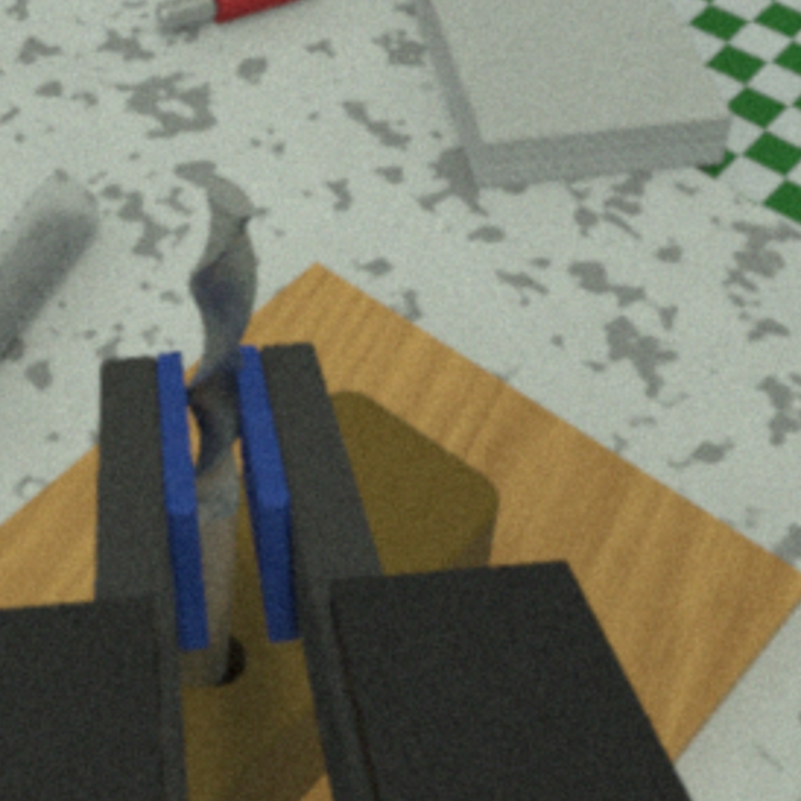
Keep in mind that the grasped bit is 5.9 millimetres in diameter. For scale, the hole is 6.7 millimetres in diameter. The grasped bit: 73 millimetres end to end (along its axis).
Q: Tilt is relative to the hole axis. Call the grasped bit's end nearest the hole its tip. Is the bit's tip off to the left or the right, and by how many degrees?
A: The left, 4°
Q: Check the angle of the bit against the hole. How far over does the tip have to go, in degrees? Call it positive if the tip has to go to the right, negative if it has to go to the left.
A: +4°
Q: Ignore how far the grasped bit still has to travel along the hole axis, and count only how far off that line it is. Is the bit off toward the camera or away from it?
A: toward
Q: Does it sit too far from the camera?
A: No.
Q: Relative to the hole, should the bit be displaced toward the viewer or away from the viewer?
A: Away from the viewer
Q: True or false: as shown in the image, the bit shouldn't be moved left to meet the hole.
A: True
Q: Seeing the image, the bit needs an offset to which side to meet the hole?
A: The right
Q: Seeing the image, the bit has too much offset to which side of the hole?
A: The left
